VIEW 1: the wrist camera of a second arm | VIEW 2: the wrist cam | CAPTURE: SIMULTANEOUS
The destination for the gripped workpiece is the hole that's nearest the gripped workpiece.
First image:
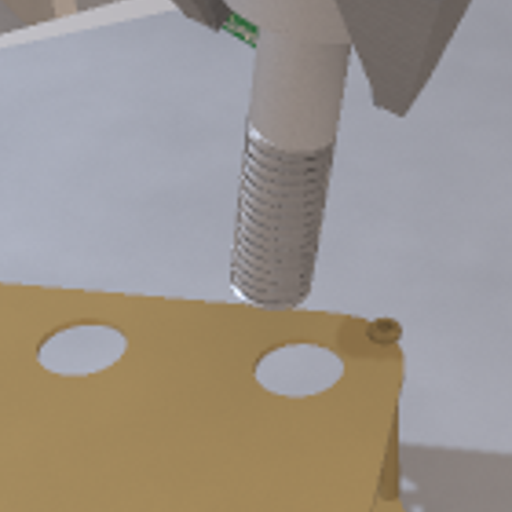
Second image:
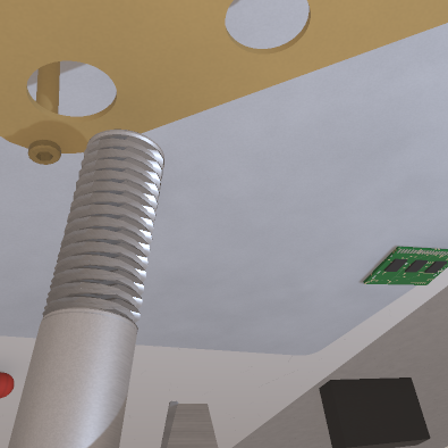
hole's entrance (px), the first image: (299, 366)
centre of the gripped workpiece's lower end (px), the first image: (270, 284)
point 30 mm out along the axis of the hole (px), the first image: (289, 239)
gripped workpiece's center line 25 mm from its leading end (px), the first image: (284, 182)
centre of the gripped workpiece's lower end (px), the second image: (126, 152)
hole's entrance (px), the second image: (72, 93)
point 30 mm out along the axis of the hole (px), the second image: (70, 212)
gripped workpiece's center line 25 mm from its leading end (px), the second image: (104, 260)
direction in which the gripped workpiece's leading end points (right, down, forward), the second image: [-0.02, -0.82, 0.58]
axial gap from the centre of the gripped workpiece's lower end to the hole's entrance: 13 mm
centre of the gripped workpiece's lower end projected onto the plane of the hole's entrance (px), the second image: (124, 108)
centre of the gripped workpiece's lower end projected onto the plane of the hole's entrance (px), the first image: (274, 335)

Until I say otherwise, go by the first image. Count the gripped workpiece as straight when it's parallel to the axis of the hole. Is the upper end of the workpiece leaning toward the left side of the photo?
No

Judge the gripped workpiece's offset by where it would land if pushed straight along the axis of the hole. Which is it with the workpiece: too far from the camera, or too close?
Too far from the camera, 10 mm.

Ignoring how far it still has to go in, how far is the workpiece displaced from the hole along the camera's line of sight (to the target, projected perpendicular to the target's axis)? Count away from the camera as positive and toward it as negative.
+10 mm

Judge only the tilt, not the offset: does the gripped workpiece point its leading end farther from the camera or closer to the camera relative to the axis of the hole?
farther

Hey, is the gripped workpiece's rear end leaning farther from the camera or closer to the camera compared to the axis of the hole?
closer

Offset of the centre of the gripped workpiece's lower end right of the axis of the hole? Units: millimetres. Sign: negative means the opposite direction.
-4

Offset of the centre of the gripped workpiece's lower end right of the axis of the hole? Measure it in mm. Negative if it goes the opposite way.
-4

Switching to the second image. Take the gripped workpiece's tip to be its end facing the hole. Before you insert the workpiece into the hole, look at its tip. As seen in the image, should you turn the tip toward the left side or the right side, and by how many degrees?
The left side, 11 degrees
